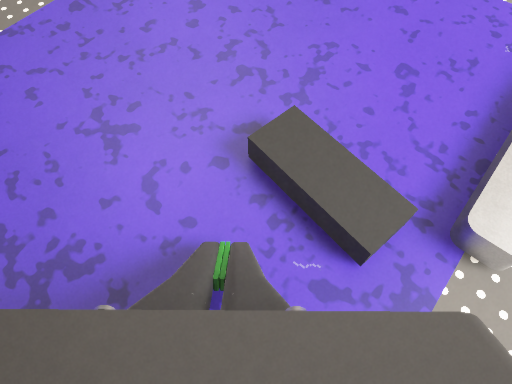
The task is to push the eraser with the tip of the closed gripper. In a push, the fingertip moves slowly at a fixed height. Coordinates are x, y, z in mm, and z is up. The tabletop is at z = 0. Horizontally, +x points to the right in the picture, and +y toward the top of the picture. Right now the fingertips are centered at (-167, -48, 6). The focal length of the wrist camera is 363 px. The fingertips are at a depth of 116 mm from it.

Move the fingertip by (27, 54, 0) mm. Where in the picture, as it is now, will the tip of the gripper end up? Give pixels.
(299, 115)

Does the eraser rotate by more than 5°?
Yes
